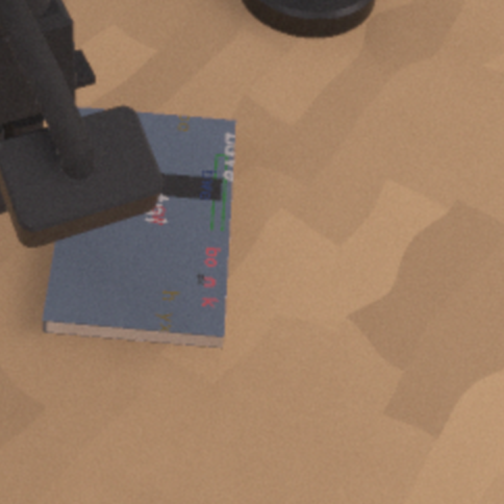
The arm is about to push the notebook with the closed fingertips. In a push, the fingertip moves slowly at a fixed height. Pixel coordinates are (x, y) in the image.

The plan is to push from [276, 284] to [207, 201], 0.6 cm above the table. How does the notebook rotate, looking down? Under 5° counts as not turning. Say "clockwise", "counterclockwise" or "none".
counterclockwise
